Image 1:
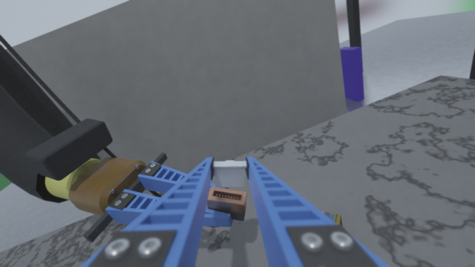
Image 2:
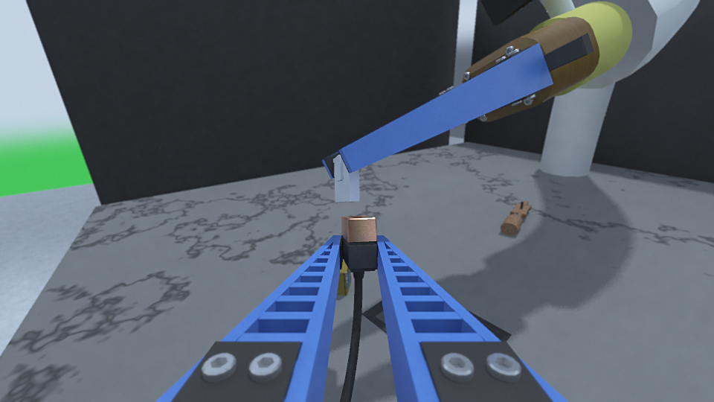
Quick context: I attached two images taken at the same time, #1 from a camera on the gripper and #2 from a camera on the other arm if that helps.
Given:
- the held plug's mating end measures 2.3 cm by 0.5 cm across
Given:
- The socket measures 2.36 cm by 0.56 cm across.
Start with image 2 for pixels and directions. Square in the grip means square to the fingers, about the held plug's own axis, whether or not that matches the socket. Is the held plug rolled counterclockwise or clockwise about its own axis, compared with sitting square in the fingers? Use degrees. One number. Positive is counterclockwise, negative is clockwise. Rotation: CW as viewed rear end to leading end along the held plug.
0
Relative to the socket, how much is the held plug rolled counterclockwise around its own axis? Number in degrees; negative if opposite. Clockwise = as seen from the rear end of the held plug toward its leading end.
13
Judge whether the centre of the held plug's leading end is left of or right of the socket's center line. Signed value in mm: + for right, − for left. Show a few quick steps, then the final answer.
Leading end at (346, 202), socket at (357, 217)
Gap along the axis ≈ 7.5 mm
Pushed straight in, it lands at (347, 217)
Its miss has a component of 10.1 px left
Scale that way ≈ 2.01 px/mm
Offset = 10.1 / 2.01 = 5.0 mm
=> -5.0
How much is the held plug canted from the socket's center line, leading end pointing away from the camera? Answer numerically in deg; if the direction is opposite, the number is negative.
0
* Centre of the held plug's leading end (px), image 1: (230, 184)
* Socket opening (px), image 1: (227, 195)
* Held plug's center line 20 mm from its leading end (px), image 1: (229, 167)
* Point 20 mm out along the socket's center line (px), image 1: (226, 178)
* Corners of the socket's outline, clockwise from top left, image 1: (214, 190), (241, 194), (240, 200), (212, 195)
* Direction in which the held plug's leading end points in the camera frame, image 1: [-0.02, 0.82, 0.58]
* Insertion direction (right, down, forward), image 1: [-0.02, 0.82, 0.58]
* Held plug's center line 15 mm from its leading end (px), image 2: (345, 172)
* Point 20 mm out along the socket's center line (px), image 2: (356, 176)
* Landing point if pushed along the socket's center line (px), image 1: (230, 190)
